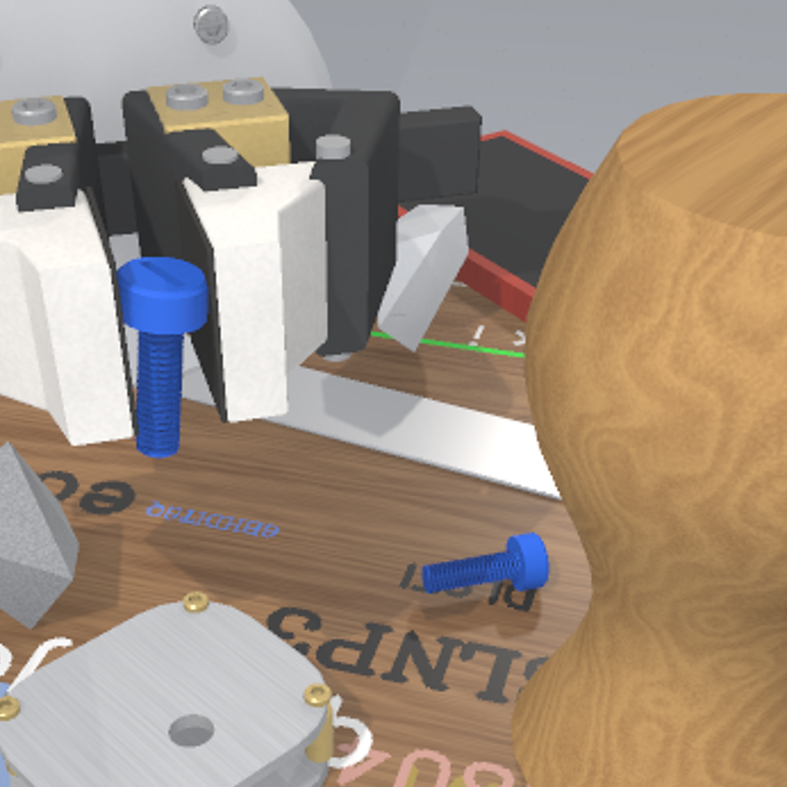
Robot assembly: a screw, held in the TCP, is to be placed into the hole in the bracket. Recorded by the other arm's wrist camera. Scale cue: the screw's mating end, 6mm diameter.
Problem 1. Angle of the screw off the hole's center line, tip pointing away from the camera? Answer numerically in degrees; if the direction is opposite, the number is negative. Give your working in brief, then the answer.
Tip at (157, 447)
20 mm back along its center line: (161, 308)
If it were straight, that would be at (140, 310)
The difference has a component of 1.4 px away from the camera
At about 3.77 px/mm, that's 1.4 / 3.77 = 0.4 mm
Its top leans asin(0.4 / 20) = 1° that way, so its tip points towards the camera
So: -1
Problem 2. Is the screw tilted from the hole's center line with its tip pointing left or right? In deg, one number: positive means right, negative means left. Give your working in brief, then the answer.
Tip at (157, 447)
20 mm back along its center line: (161, 308)
If it were straight, that would be at (140, 310)
The difference has a component of 21.8 px right
At about 8.1 px/mm, that's 21.8 / 8.1 = 2.7 mm
Its top leans asin(2.7 / 20) = 8° that way, so its tip points left
So: -8
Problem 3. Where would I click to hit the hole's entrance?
(191, 730)
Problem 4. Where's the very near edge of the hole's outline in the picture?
(193, 747)
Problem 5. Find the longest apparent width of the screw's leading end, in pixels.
43 px
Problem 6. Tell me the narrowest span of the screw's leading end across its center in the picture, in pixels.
22 px
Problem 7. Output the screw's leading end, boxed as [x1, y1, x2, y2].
[135, 436, 179, 458]
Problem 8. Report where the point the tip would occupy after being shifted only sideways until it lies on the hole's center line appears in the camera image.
(154, 448)
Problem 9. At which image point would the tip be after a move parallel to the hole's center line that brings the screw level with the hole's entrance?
(193, 729)
